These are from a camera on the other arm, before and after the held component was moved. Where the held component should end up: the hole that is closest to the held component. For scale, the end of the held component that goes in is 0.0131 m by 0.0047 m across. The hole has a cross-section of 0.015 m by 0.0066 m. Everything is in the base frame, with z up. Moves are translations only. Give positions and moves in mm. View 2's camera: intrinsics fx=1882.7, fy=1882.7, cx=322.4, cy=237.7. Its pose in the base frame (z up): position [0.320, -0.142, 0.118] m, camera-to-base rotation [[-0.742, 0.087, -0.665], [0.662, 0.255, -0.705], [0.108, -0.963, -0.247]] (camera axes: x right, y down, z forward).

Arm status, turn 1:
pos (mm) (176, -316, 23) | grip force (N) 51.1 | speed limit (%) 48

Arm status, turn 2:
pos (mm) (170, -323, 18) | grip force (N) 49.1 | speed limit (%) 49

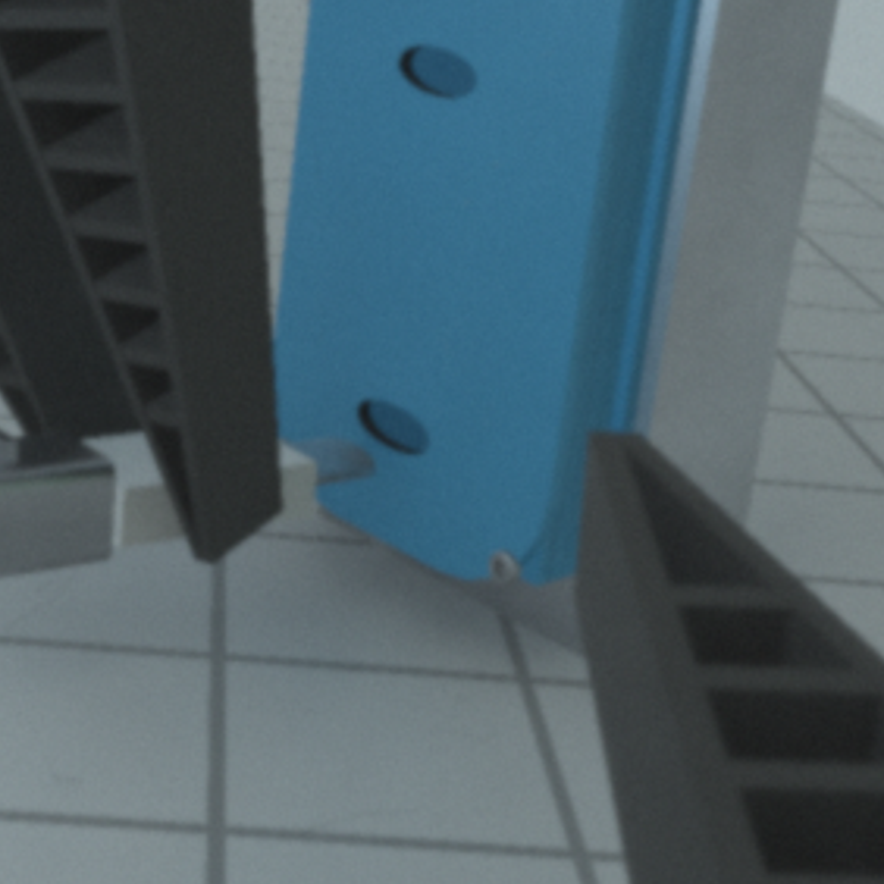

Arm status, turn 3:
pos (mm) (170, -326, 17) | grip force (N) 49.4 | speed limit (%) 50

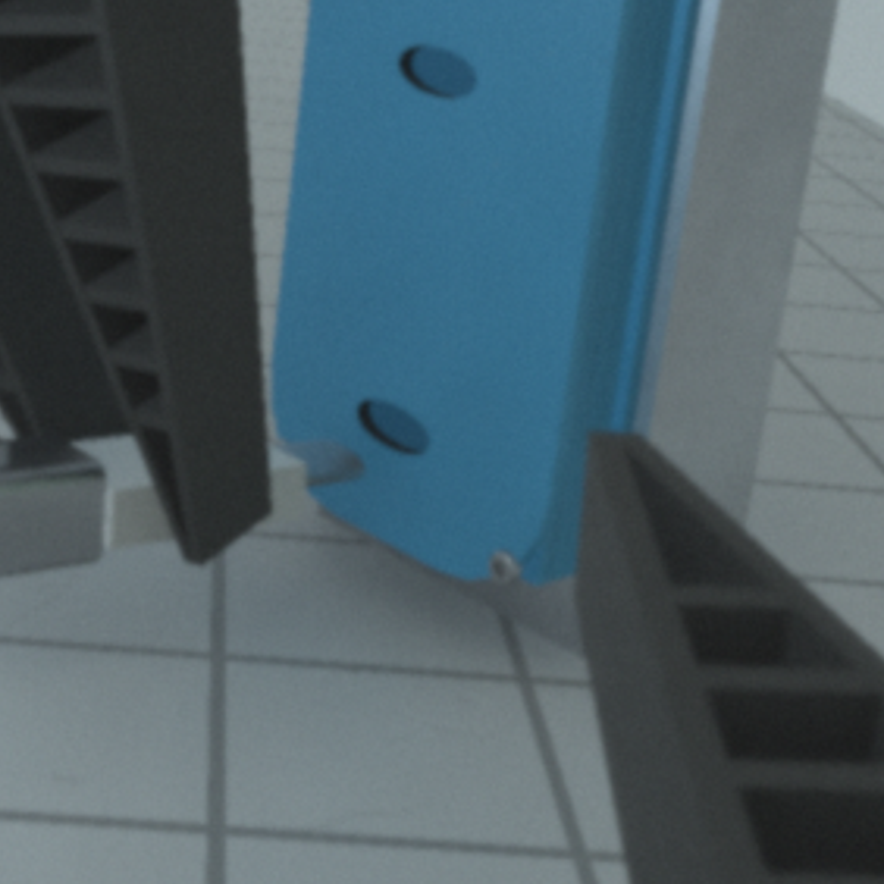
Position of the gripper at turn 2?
(170, -323, 18)

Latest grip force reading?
49.4 N
